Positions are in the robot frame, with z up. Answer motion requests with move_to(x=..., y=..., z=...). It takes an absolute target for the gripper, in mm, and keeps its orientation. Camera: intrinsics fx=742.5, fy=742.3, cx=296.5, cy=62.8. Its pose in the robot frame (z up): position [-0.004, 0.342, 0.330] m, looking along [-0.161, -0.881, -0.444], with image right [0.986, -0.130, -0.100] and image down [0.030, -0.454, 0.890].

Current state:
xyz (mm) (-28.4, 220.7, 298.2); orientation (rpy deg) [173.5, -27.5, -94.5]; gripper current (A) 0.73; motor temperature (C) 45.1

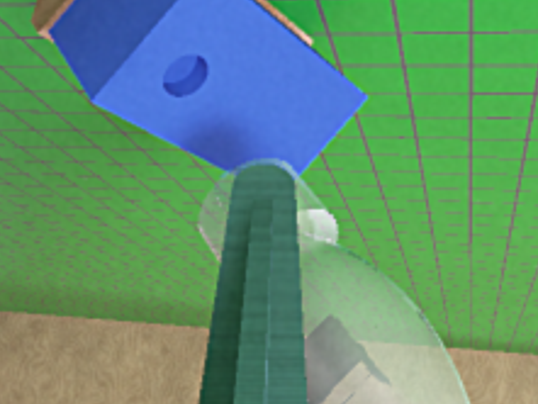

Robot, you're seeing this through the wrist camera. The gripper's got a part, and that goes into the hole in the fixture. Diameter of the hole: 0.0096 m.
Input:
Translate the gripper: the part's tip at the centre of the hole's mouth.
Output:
move_to(x=-41.0, y=220.5, z=277.3)

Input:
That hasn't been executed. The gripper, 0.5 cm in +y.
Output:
move_to(x=-28.4, y=225.7, z=298.2)

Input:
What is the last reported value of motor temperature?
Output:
45.1 C
